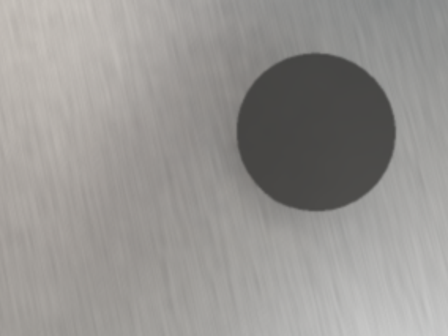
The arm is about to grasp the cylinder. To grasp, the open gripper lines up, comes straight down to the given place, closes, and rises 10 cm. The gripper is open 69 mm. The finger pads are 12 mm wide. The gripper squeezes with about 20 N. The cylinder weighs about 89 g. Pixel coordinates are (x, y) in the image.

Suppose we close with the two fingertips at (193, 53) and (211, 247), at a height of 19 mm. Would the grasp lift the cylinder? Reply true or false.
false
